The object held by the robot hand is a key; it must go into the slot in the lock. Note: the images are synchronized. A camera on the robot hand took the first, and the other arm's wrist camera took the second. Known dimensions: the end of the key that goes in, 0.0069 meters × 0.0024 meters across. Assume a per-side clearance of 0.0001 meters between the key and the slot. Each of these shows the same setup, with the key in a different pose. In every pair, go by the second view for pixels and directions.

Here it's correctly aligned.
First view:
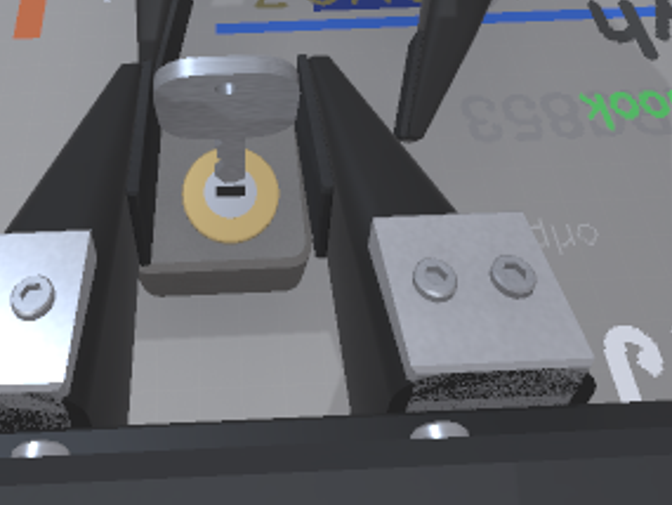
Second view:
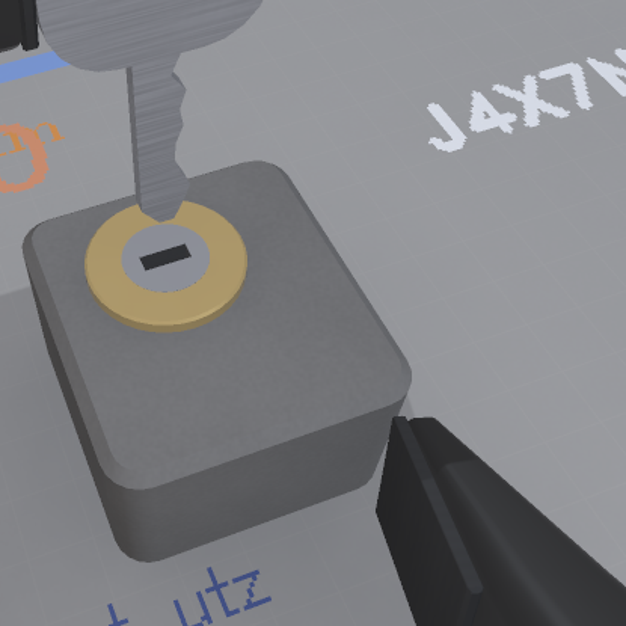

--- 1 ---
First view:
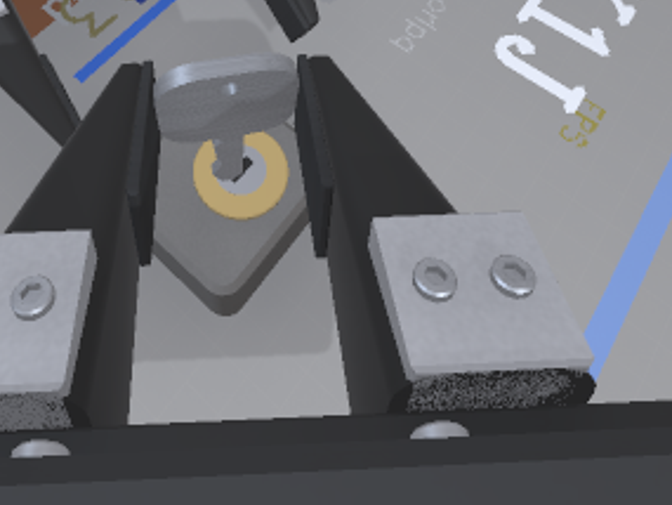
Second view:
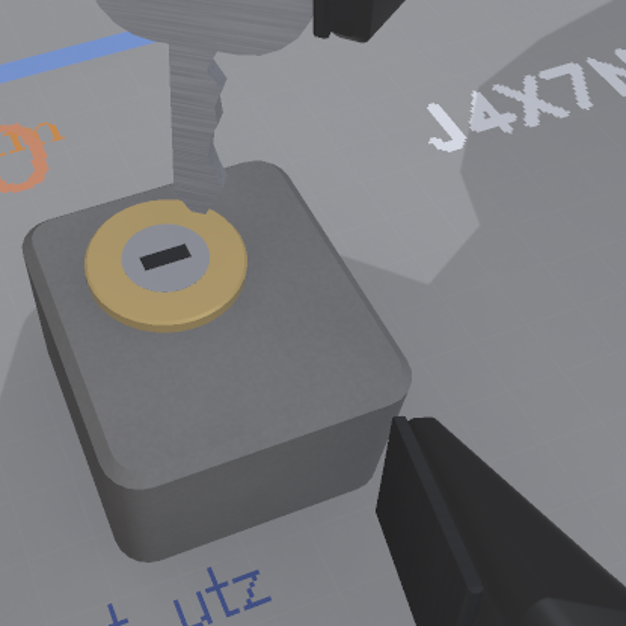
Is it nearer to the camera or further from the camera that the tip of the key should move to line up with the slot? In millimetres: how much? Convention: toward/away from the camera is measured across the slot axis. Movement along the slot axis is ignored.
Nearer, 2.4 mm
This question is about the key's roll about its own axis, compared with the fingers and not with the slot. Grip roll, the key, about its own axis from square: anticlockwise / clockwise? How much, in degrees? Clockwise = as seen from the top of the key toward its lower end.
Anticlockwise, 8°
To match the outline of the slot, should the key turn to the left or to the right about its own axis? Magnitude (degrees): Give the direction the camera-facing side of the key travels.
Right, 39°
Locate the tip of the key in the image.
(200, 206)
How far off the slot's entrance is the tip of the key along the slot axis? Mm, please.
7.8 mm
